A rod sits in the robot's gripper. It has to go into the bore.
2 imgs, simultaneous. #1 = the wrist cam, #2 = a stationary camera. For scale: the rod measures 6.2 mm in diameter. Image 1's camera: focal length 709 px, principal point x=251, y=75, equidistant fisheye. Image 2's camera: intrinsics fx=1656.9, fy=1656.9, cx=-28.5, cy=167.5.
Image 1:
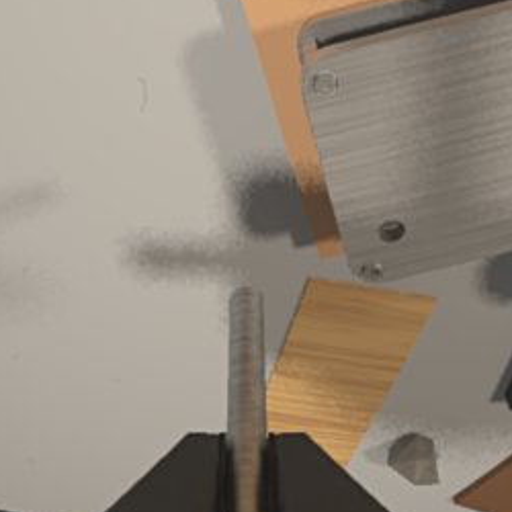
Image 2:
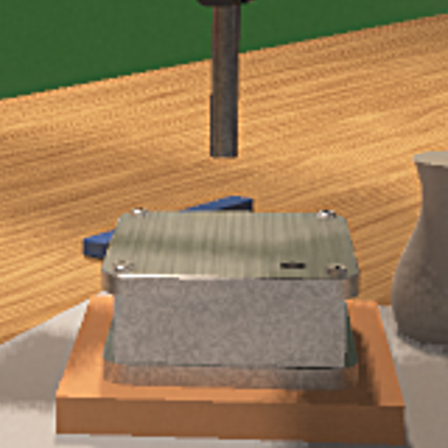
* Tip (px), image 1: x=246, y=298
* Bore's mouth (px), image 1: x=391, y=231
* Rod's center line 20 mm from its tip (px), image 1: x=246, y=378
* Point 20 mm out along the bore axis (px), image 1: x=404, y=286
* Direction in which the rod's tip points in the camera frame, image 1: [-0.01, -0.41, 0.91]
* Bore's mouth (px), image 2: x=293, y=265
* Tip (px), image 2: x=223, y=156
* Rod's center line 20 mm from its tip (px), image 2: x=225, y=67
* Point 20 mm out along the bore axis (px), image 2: x=294, y=185
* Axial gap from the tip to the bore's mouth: 32.5 mm
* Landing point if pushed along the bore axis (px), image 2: x=223, y=296
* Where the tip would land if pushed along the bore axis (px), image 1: x=251, y=202

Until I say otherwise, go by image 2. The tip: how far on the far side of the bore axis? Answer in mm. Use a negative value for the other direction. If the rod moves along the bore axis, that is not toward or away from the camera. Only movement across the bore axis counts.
-29.1

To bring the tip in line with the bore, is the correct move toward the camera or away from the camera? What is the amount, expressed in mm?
29.1 mm away

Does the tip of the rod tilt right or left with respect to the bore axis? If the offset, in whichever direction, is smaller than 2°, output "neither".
neither

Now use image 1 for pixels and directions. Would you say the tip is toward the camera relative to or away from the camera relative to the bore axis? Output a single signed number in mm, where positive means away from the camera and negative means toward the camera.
-12.1

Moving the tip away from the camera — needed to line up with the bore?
Yes
